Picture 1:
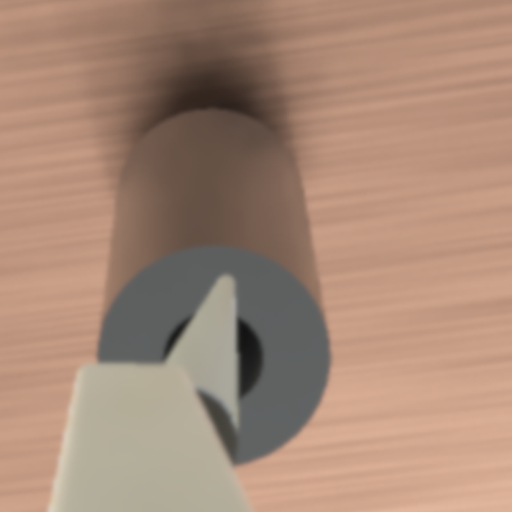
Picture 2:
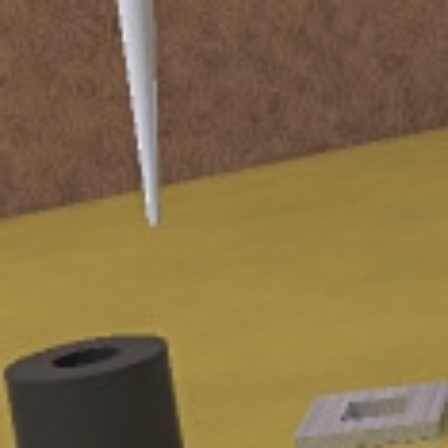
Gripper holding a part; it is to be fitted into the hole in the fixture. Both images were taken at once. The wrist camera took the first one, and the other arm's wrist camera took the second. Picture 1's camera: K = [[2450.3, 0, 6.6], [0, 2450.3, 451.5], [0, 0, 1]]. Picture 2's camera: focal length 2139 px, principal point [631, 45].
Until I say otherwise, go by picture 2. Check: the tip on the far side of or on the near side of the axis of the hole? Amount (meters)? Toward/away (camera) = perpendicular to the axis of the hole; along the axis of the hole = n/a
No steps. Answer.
0.0018 m to the far side
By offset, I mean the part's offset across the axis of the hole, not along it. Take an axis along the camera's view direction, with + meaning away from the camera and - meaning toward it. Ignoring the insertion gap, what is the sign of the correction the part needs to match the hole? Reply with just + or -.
-
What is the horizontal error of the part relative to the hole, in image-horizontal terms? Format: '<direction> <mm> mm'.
right 12.2 mm
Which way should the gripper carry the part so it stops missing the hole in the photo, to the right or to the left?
It should carry it to the left.
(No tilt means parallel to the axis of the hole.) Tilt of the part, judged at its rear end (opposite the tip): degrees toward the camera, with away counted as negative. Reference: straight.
-4.8°
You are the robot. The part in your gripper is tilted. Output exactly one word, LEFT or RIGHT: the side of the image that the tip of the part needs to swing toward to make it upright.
RIGHT
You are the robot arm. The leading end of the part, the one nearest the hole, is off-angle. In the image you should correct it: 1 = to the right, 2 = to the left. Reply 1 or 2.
1
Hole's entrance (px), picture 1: [213, 359]
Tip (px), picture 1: [226, 283]
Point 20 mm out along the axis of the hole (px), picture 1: [215, 427]
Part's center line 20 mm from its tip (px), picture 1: [212, 331]
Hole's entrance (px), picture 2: [86, 357]
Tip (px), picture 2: [155, 224]
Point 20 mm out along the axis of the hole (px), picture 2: [63, 217]
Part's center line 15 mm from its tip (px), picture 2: [145, 118]
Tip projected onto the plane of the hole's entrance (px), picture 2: [173, 338]
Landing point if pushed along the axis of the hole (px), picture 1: [224, 235]
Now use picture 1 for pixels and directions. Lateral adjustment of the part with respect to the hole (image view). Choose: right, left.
Left
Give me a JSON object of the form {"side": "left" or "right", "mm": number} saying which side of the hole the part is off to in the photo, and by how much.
{"side": "right", "mm": 1.4}
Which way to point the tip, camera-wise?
Toward the camera.
